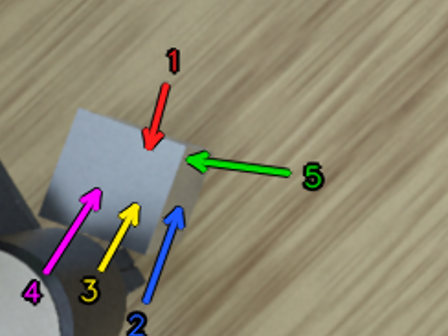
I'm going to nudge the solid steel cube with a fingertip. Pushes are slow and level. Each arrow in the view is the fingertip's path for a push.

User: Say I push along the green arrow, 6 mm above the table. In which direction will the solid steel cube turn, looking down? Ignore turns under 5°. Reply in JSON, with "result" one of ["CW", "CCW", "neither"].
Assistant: {"result": "CCW"}

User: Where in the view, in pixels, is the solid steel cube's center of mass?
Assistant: (134, 181)

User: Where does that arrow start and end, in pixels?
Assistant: From (287, 173) to (190, 160)
